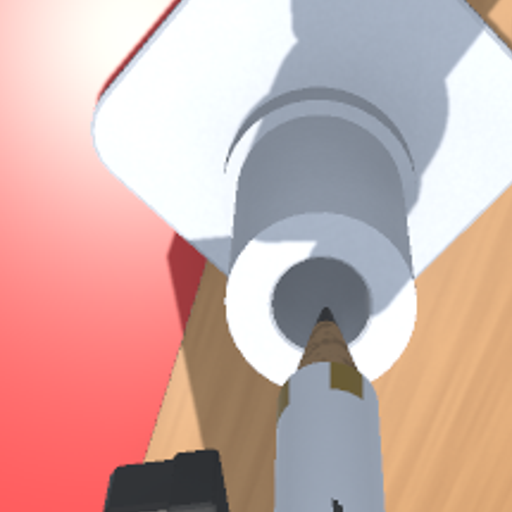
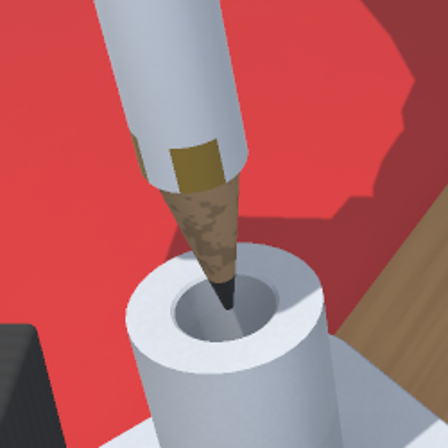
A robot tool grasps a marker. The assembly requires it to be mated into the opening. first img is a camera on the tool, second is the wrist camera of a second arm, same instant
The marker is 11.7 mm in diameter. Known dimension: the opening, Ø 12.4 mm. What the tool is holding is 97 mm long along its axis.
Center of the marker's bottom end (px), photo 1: (326, 311)
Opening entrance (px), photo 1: (321, 306)
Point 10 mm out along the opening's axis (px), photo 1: (321, 341)
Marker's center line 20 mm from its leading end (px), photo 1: (327, 393)
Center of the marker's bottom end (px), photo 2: (228, 306)
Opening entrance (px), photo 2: (225, 304)
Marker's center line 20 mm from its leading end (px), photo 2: (198, 179)
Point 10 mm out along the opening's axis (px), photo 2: (211, 240)
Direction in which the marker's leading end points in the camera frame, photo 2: [0.03, 0.66, 0.75]
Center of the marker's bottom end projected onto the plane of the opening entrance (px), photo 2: (228, 307)
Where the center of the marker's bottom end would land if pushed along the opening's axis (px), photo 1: (326, 310)

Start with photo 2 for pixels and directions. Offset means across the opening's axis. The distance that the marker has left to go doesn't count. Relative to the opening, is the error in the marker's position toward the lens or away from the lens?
Toward the lens

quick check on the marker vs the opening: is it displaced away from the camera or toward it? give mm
toward the camera, 0.7 mm

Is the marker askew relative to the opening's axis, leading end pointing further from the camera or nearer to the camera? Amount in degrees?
4° further

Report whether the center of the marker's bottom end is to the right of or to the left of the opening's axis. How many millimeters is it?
0.4 mm right

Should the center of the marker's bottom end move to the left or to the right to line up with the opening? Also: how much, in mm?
0.4 mm left

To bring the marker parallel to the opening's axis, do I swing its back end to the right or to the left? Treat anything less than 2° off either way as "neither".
neither

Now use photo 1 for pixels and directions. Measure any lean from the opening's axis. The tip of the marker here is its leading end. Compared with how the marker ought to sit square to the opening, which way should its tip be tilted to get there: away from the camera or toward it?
Away from the camera

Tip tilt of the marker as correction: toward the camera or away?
As correction, the tip should be tilted 4° away from the camera.
